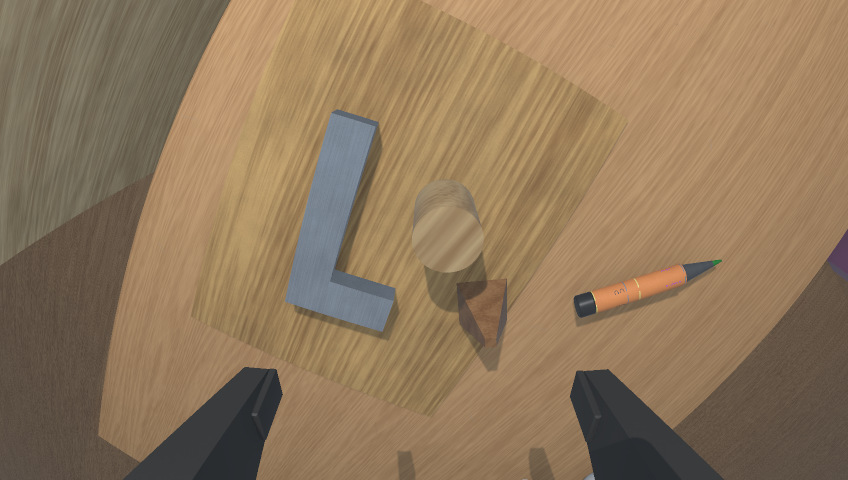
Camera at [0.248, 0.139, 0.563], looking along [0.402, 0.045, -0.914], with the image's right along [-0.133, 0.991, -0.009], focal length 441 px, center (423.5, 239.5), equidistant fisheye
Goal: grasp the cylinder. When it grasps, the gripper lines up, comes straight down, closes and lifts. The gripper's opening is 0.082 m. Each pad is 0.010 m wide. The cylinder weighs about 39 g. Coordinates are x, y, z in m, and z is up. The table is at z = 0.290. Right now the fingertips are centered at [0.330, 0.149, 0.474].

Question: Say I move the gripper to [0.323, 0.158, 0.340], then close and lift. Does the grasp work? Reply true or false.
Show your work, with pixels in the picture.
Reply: Open fingertips: [368, 203] and [520, 204]
Their height above the table: 0.050 m
Way in: clear.
The fingers overlap it by 0.004 m from their tips.
They meet a corner or a slope.
That's too steep for friction to hold.
Answer: false

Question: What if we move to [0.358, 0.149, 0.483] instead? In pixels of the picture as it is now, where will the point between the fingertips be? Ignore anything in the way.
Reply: [413, 474]

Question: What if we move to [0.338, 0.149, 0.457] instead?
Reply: [422, 370]

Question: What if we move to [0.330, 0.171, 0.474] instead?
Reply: [504, 393]

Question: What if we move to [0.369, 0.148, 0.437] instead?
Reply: [409, 395]

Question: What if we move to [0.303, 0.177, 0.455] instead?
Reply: [534, 278]

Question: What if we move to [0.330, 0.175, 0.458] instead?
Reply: [507, 359]
